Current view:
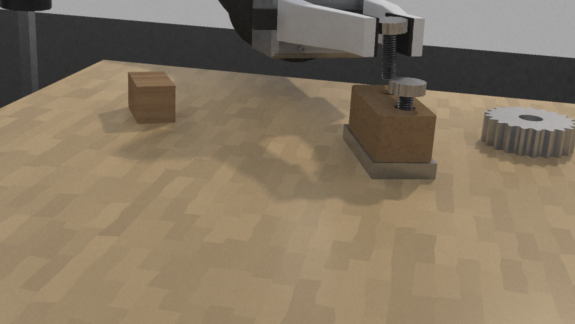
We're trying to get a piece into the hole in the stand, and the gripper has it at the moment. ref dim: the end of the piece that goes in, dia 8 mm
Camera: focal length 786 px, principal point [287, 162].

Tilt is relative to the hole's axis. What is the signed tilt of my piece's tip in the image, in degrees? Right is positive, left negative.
4°
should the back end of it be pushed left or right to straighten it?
right
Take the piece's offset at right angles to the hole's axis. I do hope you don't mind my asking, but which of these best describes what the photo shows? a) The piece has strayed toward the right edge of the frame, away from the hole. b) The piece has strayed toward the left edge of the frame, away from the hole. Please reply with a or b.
b
